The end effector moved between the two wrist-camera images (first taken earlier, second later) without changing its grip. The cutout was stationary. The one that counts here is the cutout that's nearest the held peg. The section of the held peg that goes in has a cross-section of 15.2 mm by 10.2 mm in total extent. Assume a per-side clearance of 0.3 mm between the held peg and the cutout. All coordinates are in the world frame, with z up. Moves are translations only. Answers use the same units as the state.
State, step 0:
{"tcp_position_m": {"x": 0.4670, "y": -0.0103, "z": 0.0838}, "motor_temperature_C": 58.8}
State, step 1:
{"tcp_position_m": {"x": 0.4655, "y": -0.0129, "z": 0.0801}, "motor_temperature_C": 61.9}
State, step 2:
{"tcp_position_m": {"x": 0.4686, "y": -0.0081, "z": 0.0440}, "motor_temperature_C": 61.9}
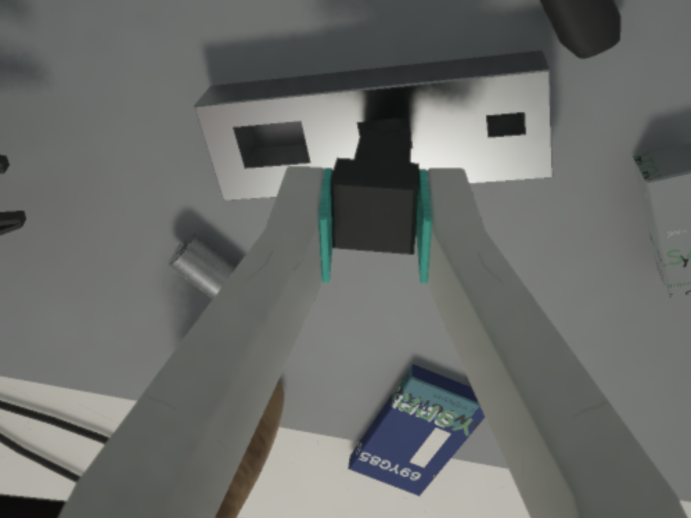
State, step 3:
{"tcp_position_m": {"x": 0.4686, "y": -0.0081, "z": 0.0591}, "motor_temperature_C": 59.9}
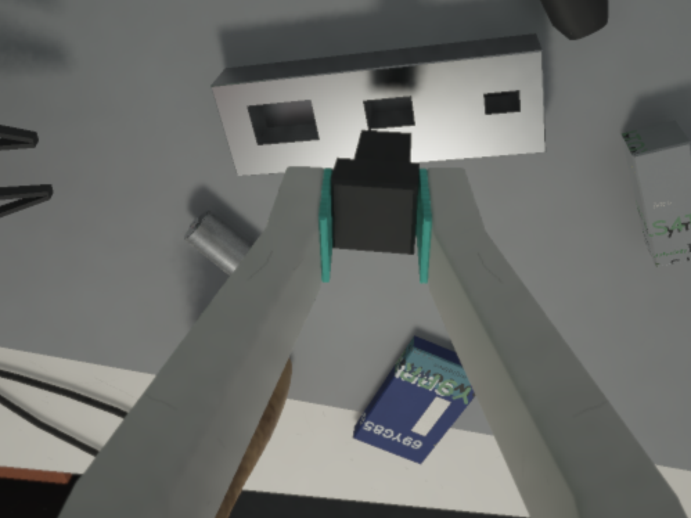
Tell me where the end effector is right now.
{"x": 0.4686, "y": -0.0081, "z": 0.0591}
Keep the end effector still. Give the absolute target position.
{"x": 0.4686, "y": -0.0081, "z": 0.0591}
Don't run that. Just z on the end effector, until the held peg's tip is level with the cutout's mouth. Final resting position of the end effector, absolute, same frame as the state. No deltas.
{"x": 0.4686, "y": -0.0081, "z": 0.0438}
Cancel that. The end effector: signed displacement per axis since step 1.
{"x": 0.0031, "y": 0.0048, "z": -0.0210}
